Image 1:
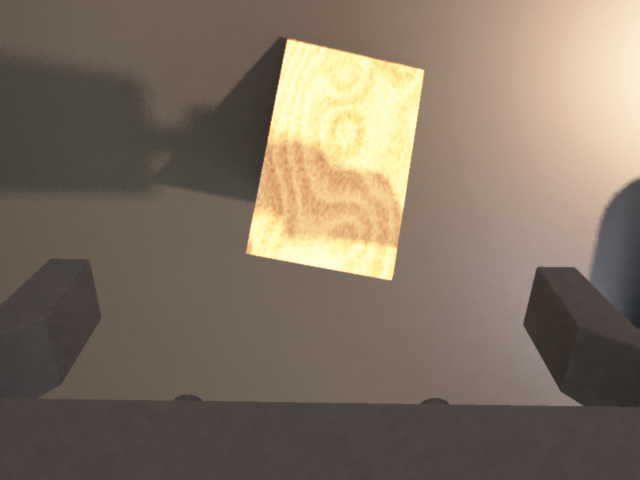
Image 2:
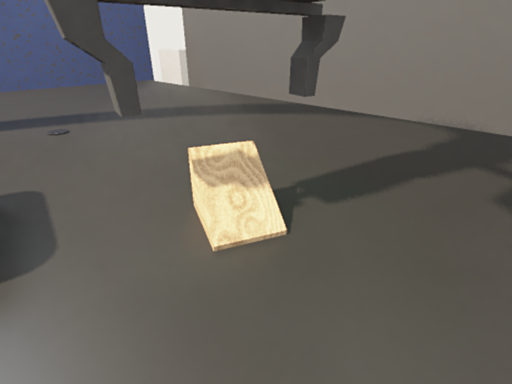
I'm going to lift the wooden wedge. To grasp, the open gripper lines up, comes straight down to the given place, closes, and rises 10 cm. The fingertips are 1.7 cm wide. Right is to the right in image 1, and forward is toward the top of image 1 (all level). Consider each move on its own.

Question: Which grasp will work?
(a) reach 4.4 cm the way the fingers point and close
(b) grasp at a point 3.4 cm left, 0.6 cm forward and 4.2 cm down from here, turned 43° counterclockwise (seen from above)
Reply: (a)

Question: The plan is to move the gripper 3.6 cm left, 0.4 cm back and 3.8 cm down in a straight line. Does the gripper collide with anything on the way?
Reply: Yes.
